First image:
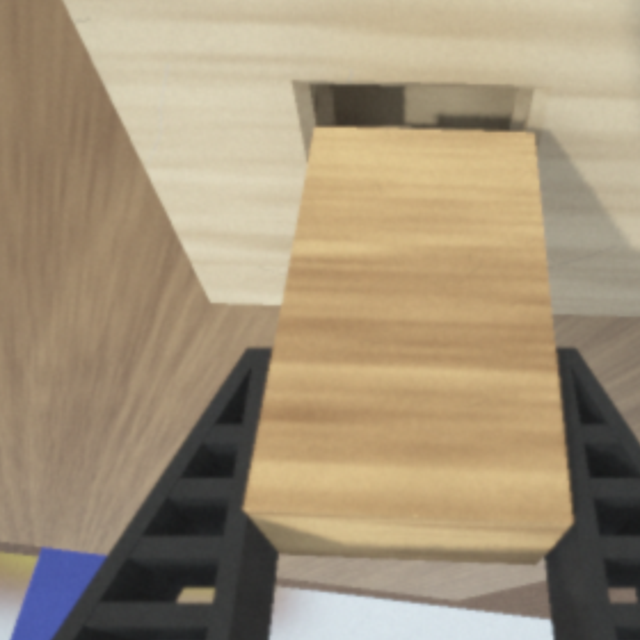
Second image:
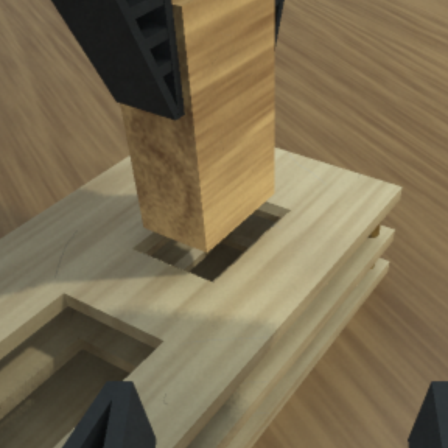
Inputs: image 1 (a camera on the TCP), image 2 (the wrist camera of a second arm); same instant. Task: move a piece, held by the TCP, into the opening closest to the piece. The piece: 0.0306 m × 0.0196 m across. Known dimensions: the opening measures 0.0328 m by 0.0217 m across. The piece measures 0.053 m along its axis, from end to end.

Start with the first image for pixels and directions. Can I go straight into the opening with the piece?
Yes. It's lined up and straight, so slide it straight in.

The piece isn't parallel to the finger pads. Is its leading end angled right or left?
right
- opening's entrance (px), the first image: (420, 152)
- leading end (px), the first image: (422, 181)
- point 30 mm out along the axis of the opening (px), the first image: (412, 309)
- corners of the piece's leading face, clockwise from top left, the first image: (314, 126), (534, 132), (514, 226), (330, 221)
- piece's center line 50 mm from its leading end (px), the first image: (409, 508)
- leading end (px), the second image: (211, 209)
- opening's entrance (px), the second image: (214, 228)
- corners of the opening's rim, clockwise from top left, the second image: (143, 247), (217, 188), (281, 211), (211, 275)
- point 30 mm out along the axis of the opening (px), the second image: (205, 120)
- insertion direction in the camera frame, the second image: [-0.01, 0.68, 0.73]
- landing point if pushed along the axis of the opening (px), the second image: (213, 229)
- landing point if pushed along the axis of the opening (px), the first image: (423, 152)
